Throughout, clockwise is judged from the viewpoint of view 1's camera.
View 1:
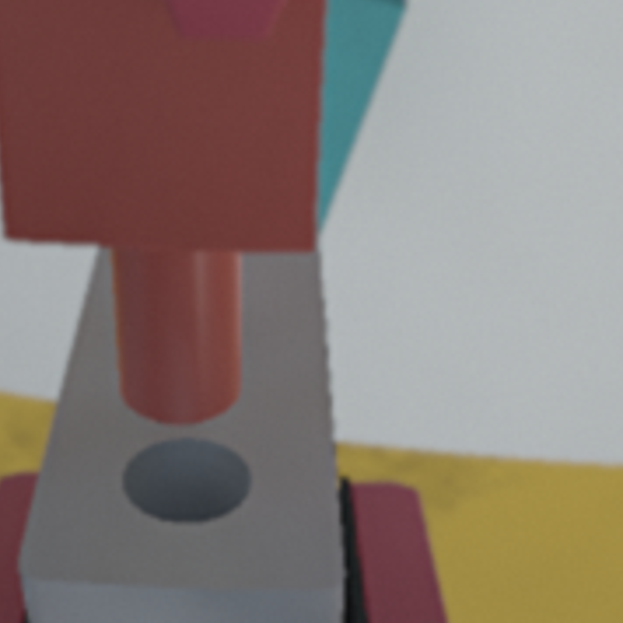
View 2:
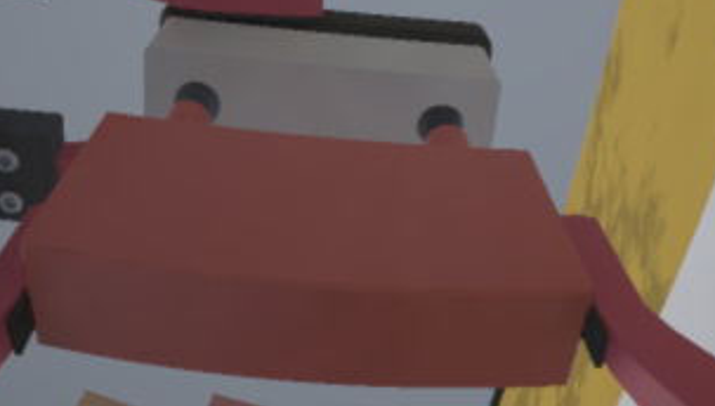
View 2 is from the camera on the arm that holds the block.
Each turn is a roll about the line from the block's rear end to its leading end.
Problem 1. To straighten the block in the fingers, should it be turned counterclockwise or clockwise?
counterclockwise
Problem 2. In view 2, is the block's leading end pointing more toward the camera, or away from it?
away
